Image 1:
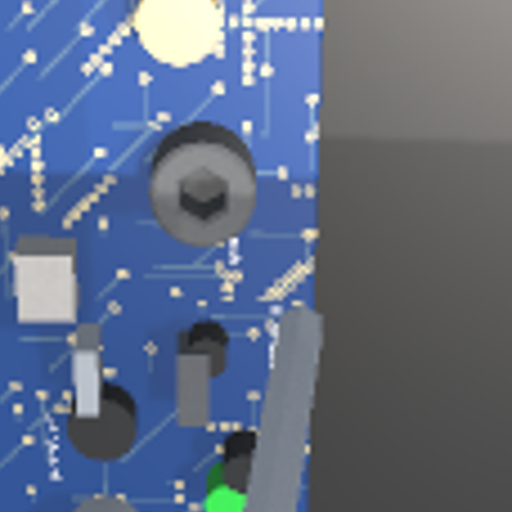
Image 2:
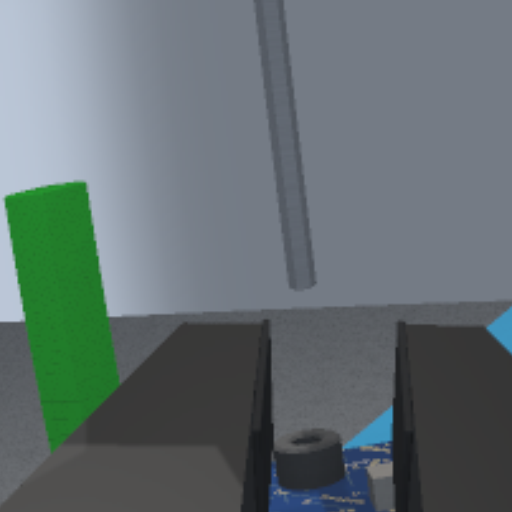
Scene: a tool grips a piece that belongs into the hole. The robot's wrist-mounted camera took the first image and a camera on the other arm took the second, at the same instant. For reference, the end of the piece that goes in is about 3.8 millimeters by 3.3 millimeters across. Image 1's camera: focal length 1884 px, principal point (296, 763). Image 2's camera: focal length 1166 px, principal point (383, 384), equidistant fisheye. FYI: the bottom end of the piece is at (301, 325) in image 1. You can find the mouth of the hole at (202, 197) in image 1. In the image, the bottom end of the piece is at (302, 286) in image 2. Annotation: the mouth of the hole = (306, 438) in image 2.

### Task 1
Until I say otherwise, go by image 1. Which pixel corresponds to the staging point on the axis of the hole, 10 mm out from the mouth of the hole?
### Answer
(201, 242)
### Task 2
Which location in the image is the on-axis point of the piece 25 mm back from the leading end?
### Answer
(275, 480)
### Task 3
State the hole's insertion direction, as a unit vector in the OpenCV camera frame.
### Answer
[-0.03, -0.61, 0.79]
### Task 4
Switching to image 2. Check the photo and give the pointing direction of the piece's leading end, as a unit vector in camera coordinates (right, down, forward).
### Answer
[0.10, 0.93, 0.36]
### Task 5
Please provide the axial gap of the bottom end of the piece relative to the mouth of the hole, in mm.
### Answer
18.9 mm
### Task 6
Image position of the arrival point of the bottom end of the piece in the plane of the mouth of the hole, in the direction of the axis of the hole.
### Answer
(321, 419)
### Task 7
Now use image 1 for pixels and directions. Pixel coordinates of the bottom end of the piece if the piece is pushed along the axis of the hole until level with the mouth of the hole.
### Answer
(294, 233)
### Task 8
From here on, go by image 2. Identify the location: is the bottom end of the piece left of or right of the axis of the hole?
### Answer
Right
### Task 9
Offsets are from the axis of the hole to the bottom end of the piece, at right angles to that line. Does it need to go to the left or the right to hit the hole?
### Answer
left
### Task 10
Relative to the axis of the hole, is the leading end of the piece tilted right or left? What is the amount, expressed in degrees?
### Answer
Left, 1 degree
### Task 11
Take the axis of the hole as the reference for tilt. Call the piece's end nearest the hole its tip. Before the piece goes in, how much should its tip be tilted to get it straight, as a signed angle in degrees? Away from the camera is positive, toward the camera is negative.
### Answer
-6°
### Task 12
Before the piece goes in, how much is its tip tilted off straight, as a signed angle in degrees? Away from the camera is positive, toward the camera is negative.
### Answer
+6°
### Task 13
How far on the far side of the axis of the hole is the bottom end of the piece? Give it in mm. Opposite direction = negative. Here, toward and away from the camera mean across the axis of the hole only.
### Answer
8.2
